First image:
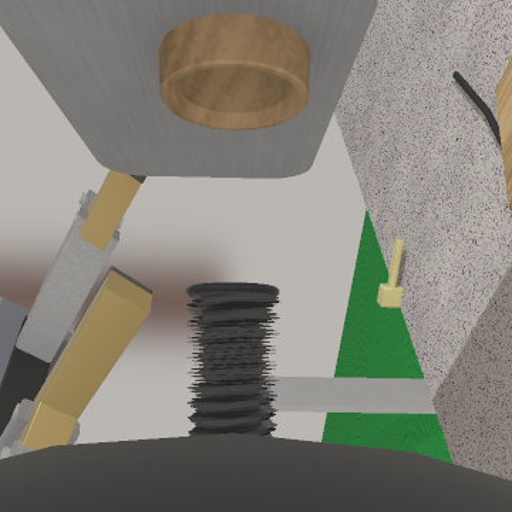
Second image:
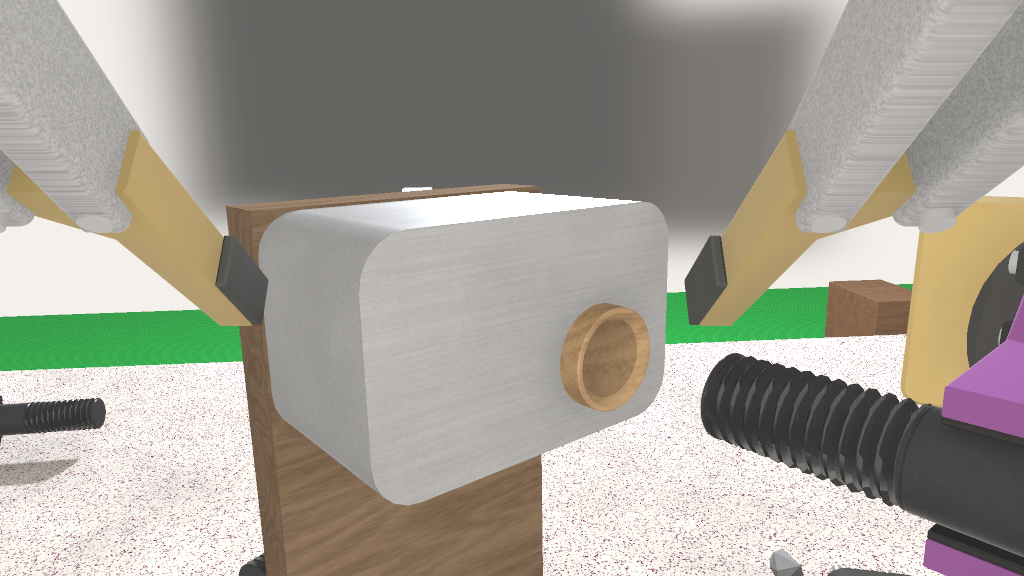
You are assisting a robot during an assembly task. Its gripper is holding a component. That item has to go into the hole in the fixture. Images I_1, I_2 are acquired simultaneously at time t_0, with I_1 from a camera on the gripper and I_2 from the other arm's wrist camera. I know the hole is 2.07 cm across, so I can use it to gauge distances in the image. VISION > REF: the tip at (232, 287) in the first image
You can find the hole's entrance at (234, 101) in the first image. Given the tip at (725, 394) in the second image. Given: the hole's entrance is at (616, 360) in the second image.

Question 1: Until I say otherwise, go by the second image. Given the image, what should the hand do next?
It's lined up and straight, so slide it straight in.
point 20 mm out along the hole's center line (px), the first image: (233, 221)
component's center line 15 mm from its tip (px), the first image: (232, 364)
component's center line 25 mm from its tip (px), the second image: (837, 431)
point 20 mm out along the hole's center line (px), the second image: (680, 380)
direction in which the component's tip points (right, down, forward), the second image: [-0.63, -0.17, 0.76]
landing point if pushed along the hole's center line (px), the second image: (615, 360)
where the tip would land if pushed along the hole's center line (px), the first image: (234, 101)
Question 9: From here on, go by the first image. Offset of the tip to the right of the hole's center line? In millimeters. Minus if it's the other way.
0.0
